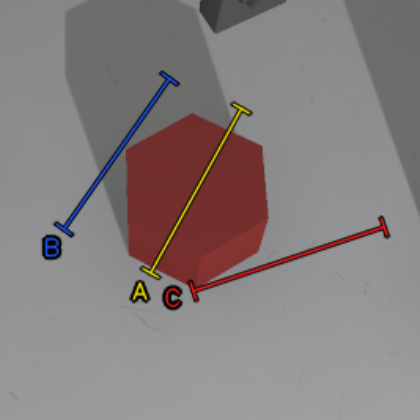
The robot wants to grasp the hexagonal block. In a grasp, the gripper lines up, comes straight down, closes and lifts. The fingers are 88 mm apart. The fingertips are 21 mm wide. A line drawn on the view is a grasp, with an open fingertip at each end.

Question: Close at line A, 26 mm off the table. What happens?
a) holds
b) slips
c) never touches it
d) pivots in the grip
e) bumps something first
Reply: a
